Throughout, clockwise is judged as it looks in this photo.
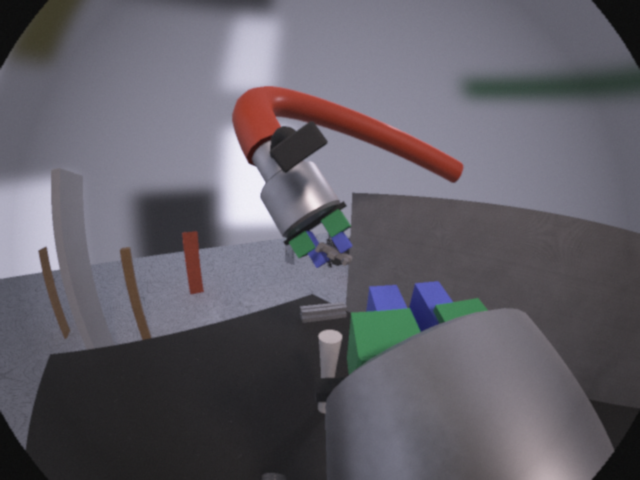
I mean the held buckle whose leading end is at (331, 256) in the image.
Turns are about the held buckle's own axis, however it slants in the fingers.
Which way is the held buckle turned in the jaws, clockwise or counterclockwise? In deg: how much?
31° counterclockwise
